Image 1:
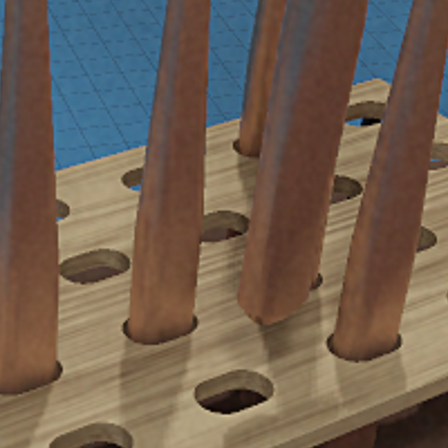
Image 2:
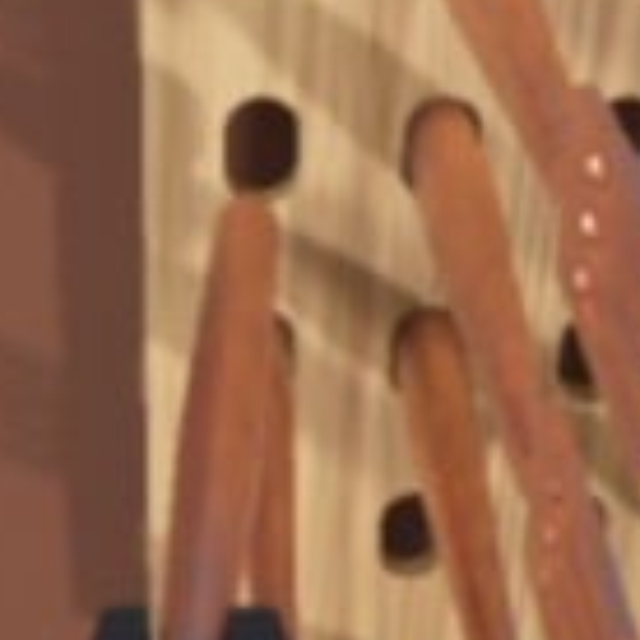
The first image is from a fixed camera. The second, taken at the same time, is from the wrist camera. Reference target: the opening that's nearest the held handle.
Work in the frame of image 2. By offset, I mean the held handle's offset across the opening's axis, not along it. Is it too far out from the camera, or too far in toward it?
Too far out from the camera, 3.8 mm.

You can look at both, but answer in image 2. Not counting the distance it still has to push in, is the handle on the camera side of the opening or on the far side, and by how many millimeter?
On the far side, 3.8 mm.

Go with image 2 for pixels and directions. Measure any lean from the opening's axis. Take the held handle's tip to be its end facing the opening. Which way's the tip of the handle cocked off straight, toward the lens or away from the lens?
Away

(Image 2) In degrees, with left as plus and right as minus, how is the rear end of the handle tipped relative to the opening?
+4°

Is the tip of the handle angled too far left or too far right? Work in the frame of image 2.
Too far right

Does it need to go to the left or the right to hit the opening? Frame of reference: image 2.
right
